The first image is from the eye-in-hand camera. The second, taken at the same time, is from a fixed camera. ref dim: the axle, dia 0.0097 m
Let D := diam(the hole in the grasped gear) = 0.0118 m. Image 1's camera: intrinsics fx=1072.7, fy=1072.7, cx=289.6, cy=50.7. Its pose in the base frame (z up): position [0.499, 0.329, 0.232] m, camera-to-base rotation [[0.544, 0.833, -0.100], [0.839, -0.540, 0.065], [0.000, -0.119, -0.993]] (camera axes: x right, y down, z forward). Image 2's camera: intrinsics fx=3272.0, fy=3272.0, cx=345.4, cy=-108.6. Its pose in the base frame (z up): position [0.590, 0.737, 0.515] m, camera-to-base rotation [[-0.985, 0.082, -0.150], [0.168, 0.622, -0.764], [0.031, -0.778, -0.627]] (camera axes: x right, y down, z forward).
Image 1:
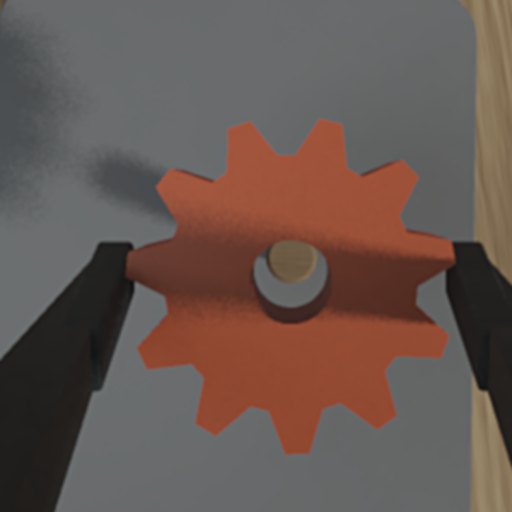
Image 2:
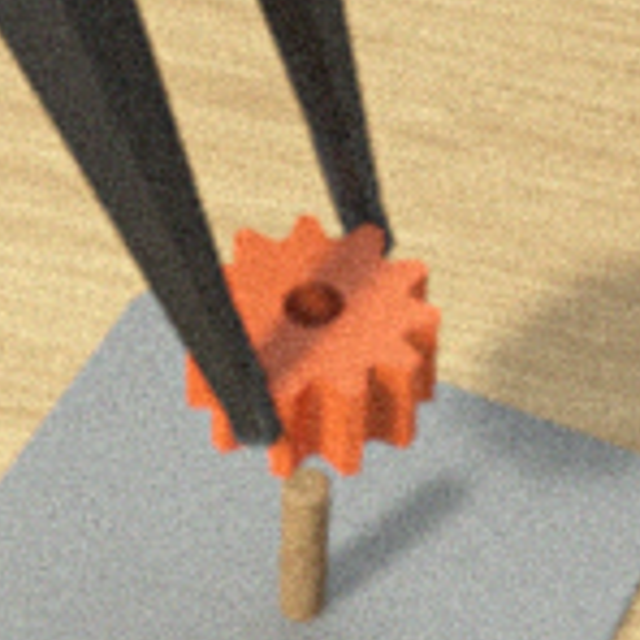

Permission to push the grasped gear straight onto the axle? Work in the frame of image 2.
Yes. It's lined up and straight, so push it straight on.
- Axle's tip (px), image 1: [291, 257]
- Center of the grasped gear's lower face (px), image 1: [290, 269]
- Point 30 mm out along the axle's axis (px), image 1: [291, 271]
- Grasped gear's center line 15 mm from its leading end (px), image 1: [290, 278]
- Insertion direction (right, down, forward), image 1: [0.00, 0.12, 0.99]
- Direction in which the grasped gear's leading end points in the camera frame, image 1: [0.00, 0.12, 0.99]
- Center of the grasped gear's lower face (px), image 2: [310, 384]
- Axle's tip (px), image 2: [306, 482]
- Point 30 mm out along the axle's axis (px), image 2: [310, 376]
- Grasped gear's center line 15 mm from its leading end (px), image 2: [312, 329]
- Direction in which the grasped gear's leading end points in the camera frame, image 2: [-0.03, 0.78, 0.63]
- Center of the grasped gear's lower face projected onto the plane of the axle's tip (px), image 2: [307, 481]
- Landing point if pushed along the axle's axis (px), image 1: [290, 257]
